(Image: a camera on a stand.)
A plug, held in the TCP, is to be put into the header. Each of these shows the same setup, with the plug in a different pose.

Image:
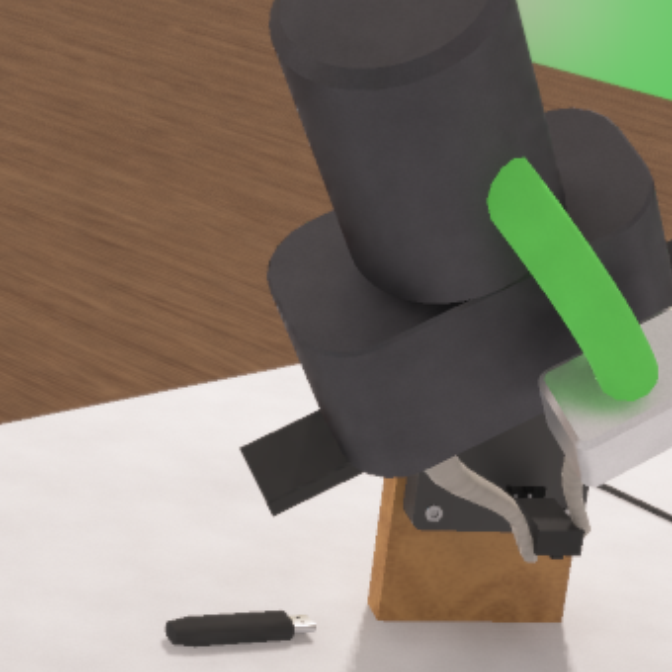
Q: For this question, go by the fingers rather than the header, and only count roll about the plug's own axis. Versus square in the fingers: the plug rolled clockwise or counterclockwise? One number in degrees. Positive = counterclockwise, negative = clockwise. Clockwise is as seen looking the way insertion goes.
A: -30

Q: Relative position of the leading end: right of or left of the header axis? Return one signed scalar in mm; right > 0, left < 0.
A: 0.0

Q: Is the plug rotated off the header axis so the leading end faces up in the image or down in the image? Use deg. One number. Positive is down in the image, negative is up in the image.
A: 0
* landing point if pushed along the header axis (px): (524, 498)

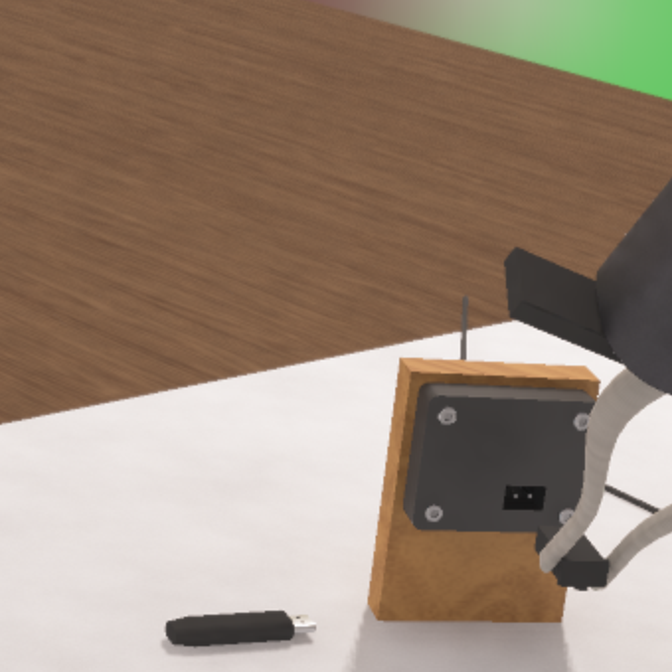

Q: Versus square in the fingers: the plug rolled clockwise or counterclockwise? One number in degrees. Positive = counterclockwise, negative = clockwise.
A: 19

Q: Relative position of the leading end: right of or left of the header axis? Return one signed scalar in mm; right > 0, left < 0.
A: 0.1

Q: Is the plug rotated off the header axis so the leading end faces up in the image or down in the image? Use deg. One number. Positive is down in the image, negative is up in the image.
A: 0
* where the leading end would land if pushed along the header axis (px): (524, 498)
